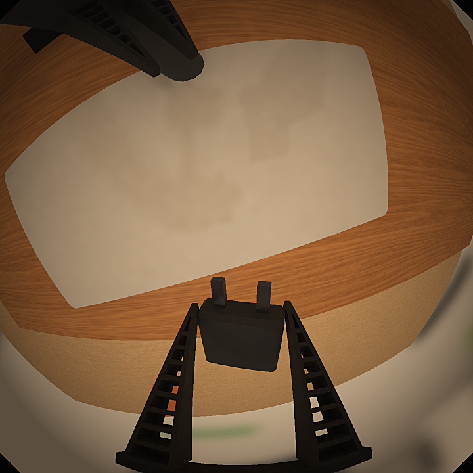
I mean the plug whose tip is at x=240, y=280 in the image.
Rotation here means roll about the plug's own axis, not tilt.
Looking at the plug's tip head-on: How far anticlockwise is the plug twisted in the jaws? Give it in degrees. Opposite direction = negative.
-13
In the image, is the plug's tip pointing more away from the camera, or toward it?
toward
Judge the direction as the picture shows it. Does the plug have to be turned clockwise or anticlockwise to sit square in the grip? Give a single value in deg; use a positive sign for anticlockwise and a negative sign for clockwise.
+13
